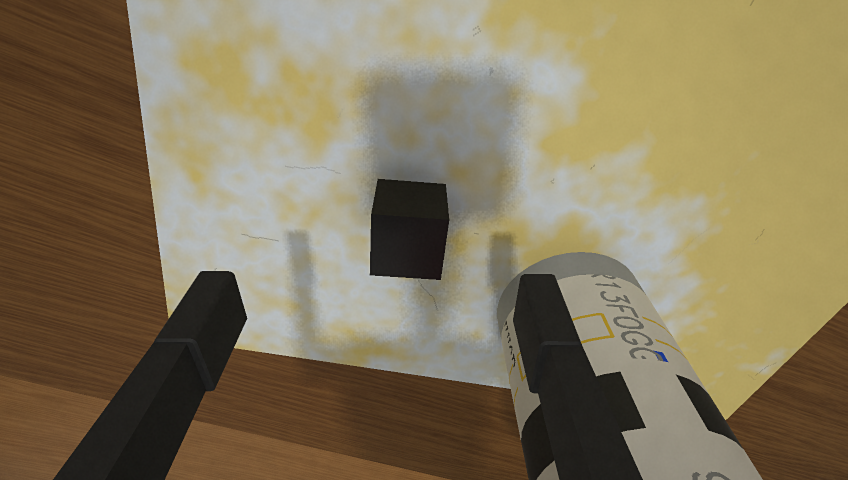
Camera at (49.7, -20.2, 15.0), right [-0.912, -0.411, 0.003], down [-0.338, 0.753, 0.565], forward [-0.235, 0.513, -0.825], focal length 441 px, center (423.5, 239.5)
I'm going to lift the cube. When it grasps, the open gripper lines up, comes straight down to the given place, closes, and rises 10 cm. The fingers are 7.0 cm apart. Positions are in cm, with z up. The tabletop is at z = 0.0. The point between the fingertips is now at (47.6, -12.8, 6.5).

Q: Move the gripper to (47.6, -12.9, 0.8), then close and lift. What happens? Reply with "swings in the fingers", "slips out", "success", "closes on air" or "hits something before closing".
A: success

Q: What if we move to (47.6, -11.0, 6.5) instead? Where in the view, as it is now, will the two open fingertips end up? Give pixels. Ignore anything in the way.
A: (228, 342) and (481, 344)
